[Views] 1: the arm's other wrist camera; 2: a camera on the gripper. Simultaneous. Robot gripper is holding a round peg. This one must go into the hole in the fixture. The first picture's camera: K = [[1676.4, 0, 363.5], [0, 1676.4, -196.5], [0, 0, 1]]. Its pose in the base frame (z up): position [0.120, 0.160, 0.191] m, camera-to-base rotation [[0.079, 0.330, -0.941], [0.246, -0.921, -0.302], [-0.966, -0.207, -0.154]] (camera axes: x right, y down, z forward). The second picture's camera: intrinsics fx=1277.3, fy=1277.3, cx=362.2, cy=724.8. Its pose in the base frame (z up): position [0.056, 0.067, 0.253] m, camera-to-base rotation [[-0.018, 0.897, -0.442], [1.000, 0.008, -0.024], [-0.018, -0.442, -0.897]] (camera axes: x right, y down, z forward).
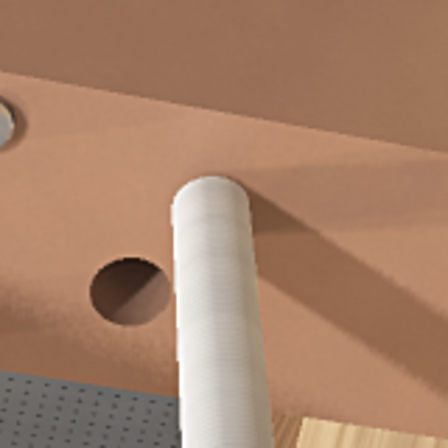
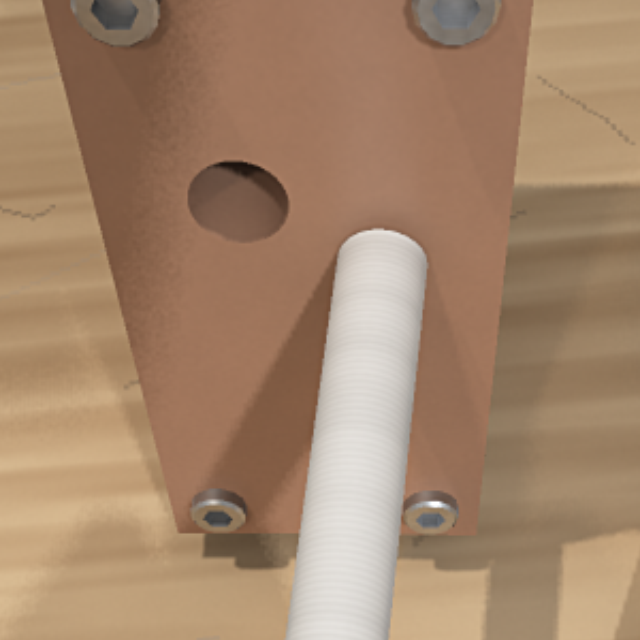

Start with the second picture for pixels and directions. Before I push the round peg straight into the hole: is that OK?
No. Swing the round peg's rear end 4° right and 5° to the near side, pivoting on its leading end. Move the round peg 12.5 mm left and 4.7 mm to the near side. Then guide it straight in.
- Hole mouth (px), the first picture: (130, 292)
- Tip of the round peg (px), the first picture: (210, 207)
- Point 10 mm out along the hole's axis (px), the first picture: (125, 353)
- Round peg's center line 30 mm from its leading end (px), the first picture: (226, 427)
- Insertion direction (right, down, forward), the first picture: [-0.08, -0.33, 0.94]
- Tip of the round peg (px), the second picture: (382, 262)
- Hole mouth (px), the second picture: (238, 203)
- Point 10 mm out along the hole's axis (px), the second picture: (230, 292)
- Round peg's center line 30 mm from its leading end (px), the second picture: (346, 563)
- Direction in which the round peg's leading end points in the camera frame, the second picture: [0.10, -0.92, 0.37]
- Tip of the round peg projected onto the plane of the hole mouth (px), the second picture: (382, 257)
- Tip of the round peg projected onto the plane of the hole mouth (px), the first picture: (210, 204)
